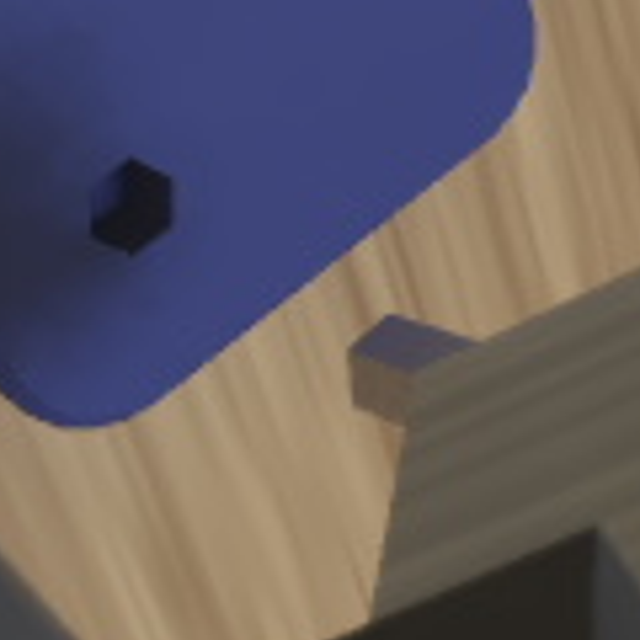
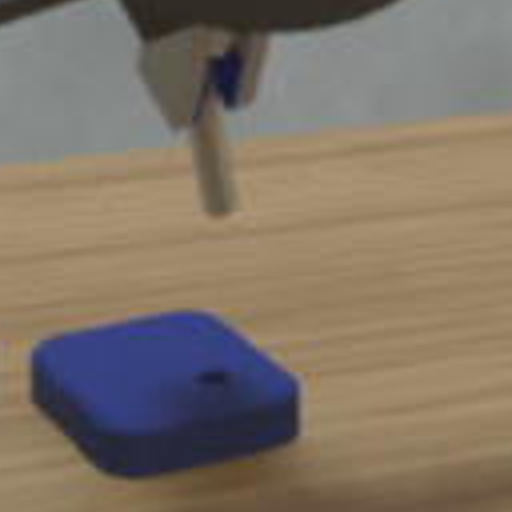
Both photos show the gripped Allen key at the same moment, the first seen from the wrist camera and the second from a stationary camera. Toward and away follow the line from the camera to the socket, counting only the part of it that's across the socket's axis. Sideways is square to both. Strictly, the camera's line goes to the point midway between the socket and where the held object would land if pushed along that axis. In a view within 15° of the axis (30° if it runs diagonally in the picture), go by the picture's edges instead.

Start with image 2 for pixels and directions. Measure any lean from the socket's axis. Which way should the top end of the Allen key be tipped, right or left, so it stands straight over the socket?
It should be tipped right.

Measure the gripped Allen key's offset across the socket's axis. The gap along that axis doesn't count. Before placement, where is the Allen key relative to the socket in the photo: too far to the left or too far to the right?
It's too far to the right.

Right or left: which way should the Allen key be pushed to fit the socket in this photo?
It should be pushed to the left.

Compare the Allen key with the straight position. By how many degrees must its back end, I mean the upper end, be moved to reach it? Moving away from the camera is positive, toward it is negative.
+5°

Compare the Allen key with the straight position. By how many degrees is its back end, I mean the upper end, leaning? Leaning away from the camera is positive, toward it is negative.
-5°

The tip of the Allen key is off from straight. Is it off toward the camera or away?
away

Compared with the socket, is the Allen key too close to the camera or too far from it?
Too far

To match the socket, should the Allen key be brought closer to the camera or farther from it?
Closer

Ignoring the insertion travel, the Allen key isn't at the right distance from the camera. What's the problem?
It's too far from the camera.
